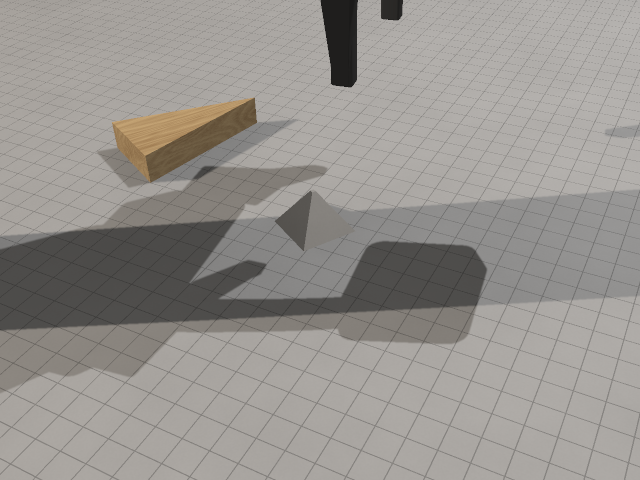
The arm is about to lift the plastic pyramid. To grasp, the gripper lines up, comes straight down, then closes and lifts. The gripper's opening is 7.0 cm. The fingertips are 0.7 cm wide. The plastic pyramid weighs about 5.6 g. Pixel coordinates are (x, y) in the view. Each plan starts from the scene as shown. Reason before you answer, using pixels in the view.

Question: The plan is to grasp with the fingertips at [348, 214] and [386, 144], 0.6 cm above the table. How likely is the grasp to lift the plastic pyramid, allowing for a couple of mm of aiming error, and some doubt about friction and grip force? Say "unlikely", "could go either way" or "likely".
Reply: Way in: a finger hits the plastic pyramid at [336, 212].
Answer: unlikely

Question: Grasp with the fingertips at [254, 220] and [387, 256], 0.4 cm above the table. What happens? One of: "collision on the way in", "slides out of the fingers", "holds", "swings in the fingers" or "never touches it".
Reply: Way in: clear.
The fingers overlap it by 0.7 cm from their tips.
They meet a corner or a slope.
That's too steep for friction to hold.
Answer: slides out of the fingers
